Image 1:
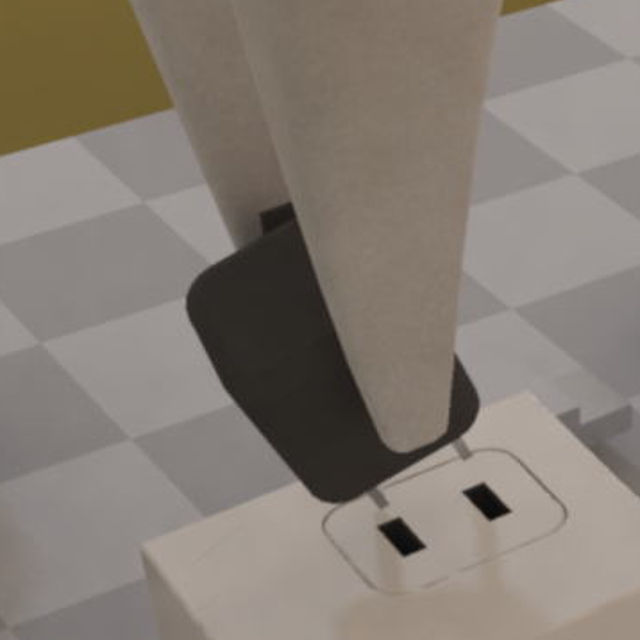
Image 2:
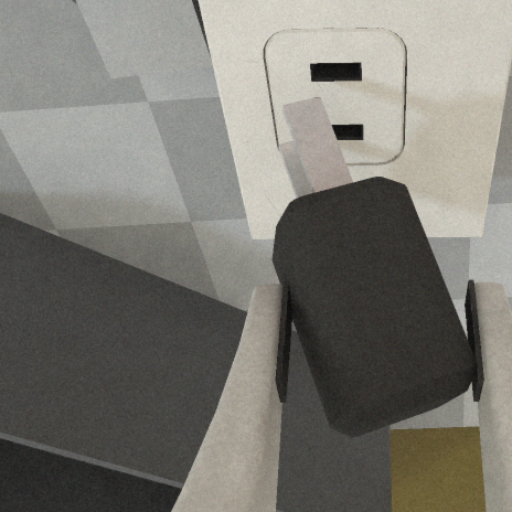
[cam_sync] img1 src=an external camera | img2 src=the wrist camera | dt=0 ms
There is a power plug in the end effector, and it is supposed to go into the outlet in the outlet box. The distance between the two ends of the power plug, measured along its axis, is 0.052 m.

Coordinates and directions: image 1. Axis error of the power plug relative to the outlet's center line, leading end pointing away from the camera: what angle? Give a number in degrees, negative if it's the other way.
27

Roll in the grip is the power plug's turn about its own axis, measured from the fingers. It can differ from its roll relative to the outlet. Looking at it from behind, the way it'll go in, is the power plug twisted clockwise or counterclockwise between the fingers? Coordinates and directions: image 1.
clockwise

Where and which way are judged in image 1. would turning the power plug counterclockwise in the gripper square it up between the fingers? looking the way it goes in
yes

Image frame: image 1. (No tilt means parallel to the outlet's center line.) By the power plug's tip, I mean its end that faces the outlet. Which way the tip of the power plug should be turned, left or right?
It should be turned to the left.

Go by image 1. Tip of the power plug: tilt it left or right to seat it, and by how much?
Left by 13°

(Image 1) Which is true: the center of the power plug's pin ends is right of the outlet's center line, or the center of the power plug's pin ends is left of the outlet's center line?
left

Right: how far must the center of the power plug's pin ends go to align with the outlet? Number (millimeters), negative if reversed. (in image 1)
2

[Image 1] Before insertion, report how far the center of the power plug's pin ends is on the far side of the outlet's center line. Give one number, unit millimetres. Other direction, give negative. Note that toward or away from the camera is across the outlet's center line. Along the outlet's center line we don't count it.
6

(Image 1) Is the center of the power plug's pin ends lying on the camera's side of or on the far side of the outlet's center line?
far side

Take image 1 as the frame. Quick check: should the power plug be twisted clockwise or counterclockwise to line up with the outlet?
counterclockwise

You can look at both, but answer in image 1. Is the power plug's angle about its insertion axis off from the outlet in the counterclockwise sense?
No.
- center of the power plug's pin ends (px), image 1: (418, 466)
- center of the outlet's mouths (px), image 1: (444, 519)
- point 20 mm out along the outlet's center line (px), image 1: (425, 396)
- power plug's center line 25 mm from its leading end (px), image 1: (360, 386)
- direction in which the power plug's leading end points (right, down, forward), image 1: [0.18, 0.46, 0.87]
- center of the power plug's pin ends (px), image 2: (297, 122)
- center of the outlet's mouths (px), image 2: (338, 103)
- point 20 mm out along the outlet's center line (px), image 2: (334, 187)
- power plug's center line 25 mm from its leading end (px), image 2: (347, 257)
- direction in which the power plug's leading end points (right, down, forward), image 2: [-0.34, -0.92, 0.21]
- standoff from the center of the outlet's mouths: 5 mm
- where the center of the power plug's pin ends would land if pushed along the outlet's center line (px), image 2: (299, 103)
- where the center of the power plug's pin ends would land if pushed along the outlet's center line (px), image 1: (422, 494)

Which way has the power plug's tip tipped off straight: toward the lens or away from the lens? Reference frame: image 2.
Toward the lens, by 21°.
